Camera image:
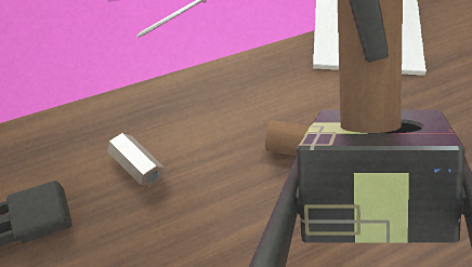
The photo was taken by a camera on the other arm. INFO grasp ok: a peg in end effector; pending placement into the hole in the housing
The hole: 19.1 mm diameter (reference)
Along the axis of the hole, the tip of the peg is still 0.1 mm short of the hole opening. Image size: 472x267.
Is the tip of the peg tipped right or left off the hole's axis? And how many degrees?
0°
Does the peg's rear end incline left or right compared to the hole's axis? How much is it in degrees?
0°
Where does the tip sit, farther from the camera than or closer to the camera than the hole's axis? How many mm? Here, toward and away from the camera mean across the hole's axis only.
closer, 1.4 mm
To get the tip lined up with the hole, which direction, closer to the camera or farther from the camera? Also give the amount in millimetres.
farther, 1.4 mm
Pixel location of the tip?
(370, 126)
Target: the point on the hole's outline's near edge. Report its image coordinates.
(391, 132)
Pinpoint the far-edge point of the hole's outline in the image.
(390, 119)
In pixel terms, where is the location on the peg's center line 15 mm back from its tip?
(370, 77)
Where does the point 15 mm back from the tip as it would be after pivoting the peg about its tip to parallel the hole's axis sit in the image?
(370, 77)
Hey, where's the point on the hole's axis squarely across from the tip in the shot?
(391, 125)
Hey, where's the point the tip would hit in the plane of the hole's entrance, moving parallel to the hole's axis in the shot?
(370, 126)
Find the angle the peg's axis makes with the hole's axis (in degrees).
0°
